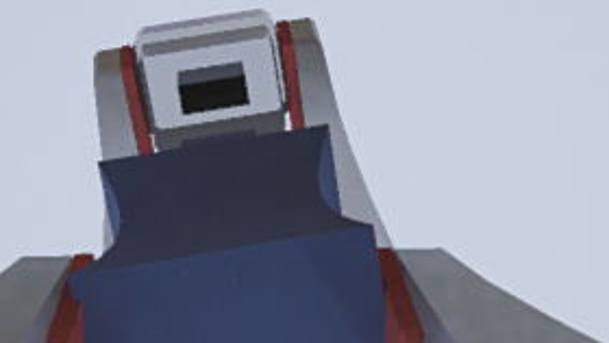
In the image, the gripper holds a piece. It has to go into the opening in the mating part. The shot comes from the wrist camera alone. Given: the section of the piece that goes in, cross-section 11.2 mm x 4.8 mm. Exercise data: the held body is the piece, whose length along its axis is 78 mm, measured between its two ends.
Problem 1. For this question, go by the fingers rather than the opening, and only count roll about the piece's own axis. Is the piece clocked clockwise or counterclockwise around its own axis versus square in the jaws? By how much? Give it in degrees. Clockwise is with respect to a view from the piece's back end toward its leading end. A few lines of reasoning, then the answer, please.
Across its leading end, its midline runs from (185, 155) to (256, 143)
Square in the fingers, that would run from (185, 150) to (256, 148)
So it's rolled about 8° counterclockwise
Answer: 8° counterclockwise
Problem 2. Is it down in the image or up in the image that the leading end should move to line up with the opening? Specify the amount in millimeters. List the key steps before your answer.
Leading end at (221, 149), opening at (213, 95)
Gap along the axis ≈ 26.6 mm
Pushed straight in, it lands at (216, 110)
Its miss has a component of 15.4 px down in the image
Scale that way ≈ 5.79 px/mm
Offset = 15.4 / 5.79 = 2.7 mm
Answer: 2.7 mm up
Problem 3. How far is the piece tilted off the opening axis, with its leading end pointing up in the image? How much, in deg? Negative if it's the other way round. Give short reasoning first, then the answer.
Leading end at (221, 149)
50 mm back along its center line: (231, 258)
If it were straight, that would be at (233, 258)
The difference has a component of 0.3 px down in the image
At about 8.25 px/mm, that's 0.3 / 8.25 = 0.0 mm
Its back end leans asin(0.0 / 50) = 0° that way
Answer: 0
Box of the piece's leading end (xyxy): [183, 129, 258, 169]
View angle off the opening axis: 12°
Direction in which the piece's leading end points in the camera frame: [-0.11, -0.33, 0.94]
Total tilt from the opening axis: 0°
